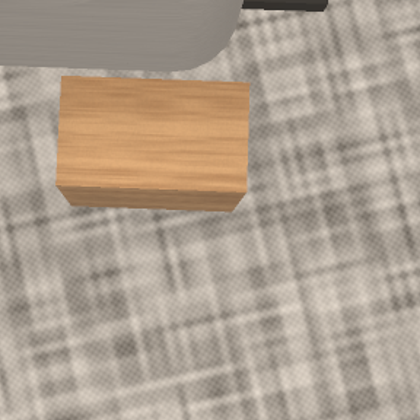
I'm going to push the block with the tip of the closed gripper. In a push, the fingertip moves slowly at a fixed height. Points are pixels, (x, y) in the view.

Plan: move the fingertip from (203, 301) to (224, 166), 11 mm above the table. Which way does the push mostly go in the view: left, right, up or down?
up

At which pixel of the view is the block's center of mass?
(153, 149)

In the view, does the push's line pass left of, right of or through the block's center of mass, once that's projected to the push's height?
Right of it

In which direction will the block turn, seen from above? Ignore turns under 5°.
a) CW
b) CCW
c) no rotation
b
